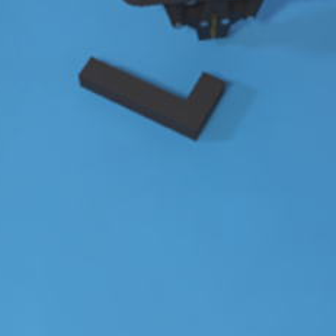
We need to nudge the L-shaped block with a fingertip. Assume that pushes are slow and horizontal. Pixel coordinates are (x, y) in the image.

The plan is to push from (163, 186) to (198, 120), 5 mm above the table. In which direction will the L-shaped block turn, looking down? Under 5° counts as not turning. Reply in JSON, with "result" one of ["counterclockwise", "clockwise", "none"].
{"result": "counterclockwise"}

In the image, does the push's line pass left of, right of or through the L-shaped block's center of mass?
Right of it

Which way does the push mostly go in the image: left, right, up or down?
up
